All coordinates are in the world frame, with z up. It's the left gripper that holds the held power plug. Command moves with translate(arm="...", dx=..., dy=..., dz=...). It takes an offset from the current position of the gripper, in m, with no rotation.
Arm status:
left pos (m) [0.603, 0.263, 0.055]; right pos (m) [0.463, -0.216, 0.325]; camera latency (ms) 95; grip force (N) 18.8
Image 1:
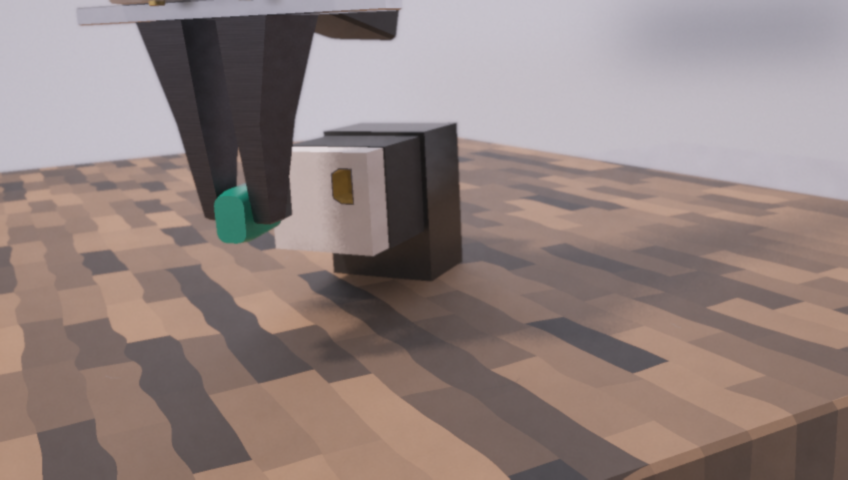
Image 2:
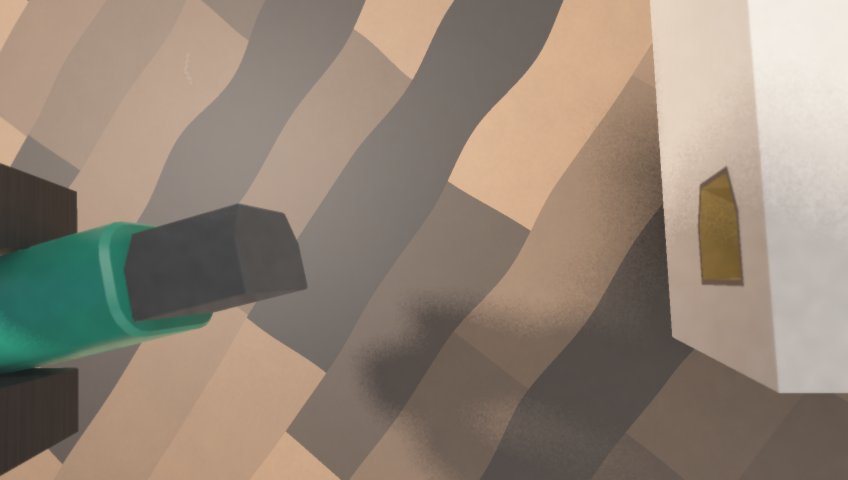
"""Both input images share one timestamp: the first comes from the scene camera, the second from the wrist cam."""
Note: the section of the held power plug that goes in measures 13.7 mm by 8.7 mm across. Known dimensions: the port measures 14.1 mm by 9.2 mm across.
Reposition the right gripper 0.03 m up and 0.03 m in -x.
translate(arm="right", dx=-0.030, dy=0.000, dz=0.030)
